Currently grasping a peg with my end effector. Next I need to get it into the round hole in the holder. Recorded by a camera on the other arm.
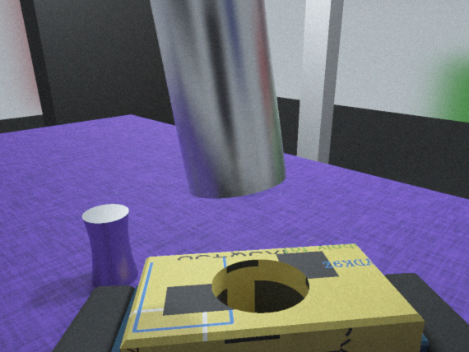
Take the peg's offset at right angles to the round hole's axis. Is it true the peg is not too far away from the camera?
Yes
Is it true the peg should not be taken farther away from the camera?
No
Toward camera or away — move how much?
2.5 mm away from the camera.
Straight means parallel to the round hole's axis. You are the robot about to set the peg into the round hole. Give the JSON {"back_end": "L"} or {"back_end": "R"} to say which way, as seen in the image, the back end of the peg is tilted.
{"back_end": "L"}
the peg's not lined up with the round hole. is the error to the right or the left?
to the left
